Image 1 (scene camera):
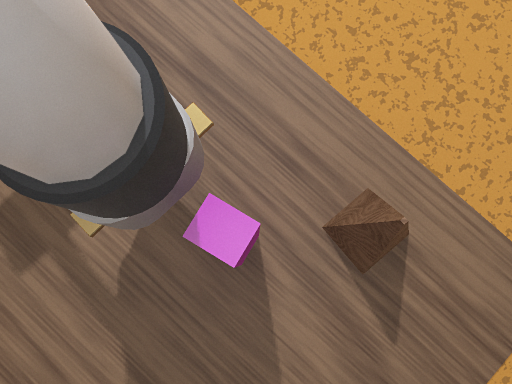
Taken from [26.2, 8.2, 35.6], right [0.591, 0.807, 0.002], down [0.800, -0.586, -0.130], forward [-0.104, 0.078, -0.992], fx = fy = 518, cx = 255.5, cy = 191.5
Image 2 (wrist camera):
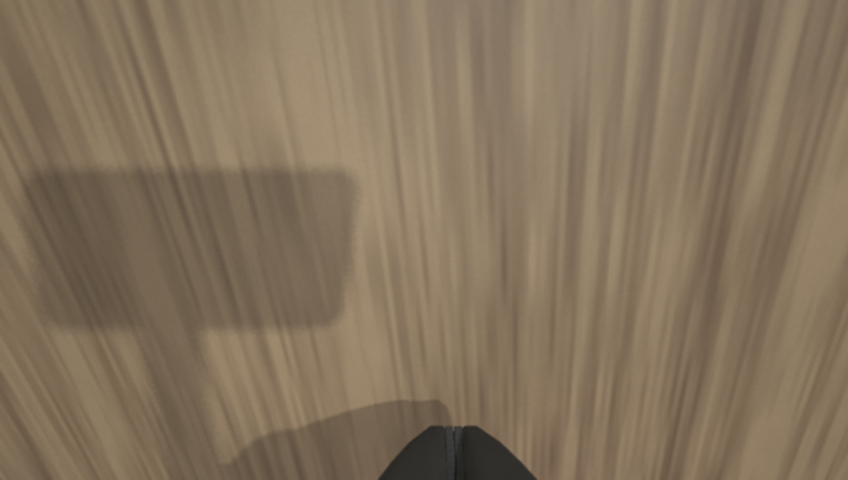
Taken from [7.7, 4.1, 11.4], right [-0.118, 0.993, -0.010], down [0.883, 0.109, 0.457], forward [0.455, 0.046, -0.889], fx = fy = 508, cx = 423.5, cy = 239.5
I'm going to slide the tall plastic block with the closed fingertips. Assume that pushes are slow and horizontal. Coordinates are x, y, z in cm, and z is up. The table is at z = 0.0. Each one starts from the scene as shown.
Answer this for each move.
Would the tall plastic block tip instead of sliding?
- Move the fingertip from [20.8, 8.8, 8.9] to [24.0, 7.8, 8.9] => Yes.
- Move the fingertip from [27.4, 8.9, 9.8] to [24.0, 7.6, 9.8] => Yes.
